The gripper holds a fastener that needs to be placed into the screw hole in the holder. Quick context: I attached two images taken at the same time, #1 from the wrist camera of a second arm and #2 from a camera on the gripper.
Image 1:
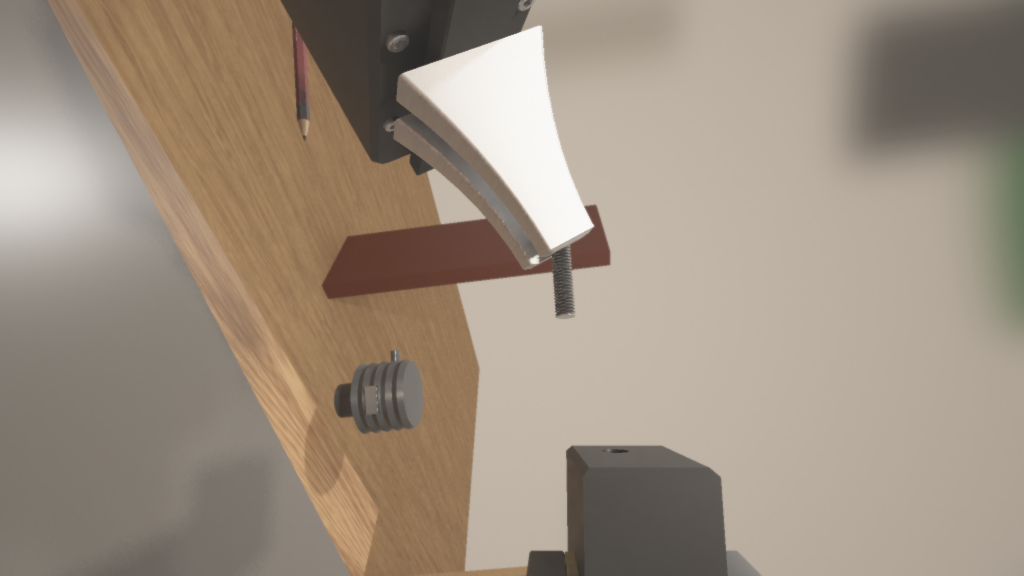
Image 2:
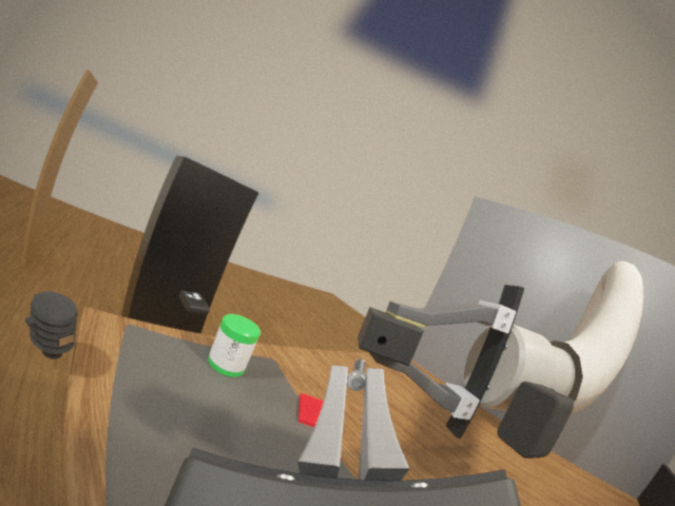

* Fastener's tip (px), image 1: (565, 317)
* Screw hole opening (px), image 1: (615, 450)
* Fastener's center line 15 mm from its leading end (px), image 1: (561, 257)
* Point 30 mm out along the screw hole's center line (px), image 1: (610, 307)
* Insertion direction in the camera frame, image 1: [0.00, 0.98, -0.18]
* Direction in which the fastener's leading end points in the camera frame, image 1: [0.05, 0.97, -0.25]
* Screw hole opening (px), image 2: (382, 340)
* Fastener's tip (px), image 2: (360, 363)
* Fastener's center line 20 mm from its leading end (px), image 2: (357, 378)
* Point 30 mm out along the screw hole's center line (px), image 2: (388, 354)
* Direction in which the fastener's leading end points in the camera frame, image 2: [0.14, 0.08, 0.99]
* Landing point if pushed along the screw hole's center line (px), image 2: (358, 348)
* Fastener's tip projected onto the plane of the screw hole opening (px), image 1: (567, 444)

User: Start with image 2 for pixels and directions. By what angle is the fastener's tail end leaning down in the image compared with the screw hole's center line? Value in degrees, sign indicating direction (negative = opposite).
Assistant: 1

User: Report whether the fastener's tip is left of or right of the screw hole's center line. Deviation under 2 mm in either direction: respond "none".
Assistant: Left

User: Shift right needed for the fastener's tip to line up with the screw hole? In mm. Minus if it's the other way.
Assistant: 13.1

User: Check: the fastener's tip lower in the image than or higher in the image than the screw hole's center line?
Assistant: Lower

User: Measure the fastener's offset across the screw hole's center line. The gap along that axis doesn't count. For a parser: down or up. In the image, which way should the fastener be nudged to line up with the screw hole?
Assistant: up

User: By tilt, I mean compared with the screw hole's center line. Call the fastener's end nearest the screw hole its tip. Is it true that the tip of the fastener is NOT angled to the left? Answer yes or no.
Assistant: yes

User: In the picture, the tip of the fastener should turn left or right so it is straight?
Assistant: left

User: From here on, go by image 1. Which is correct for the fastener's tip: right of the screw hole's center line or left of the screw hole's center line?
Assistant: Left

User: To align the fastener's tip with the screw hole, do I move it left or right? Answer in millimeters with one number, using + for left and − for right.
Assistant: -10.2
